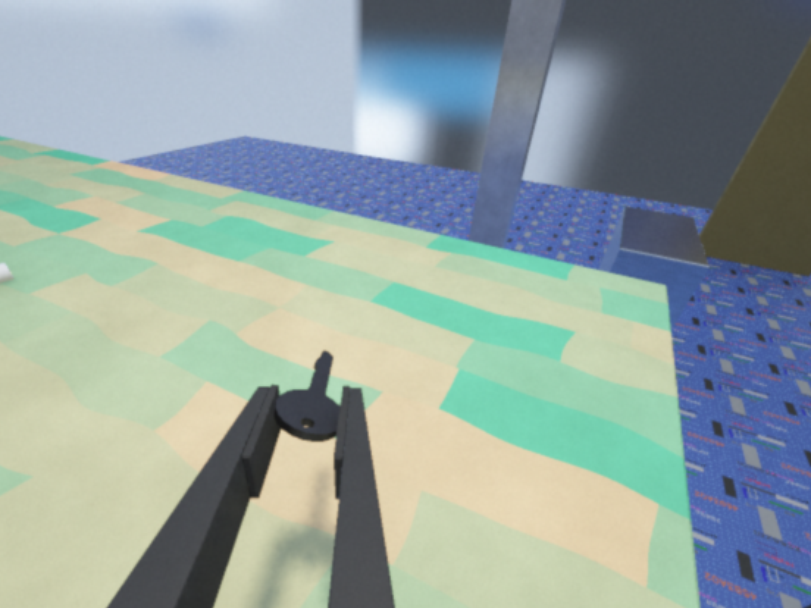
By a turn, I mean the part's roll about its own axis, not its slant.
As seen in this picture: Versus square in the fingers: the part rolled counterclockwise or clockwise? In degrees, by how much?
Clockwise, 19°
